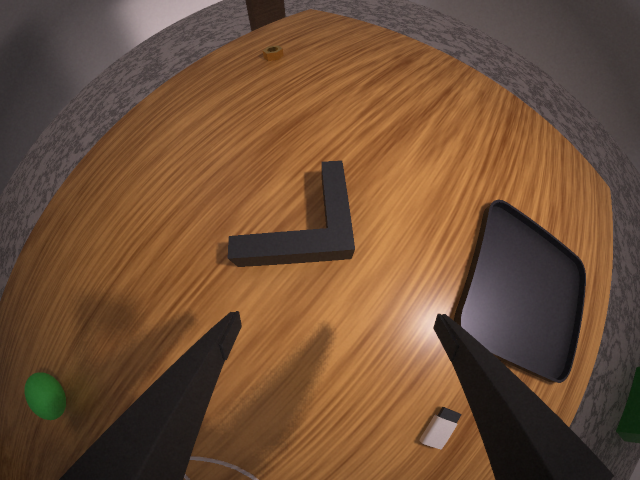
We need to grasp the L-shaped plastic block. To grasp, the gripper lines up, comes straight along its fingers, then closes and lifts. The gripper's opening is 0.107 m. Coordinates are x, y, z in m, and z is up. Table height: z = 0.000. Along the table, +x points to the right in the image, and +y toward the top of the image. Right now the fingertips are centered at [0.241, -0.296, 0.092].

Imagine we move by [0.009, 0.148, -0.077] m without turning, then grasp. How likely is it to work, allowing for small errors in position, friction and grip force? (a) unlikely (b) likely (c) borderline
b

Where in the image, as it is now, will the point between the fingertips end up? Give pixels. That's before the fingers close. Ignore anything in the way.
[339, 174]

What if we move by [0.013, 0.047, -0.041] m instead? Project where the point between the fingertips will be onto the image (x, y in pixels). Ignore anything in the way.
[353, 259]

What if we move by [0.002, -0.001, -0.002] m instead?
[342, 326]
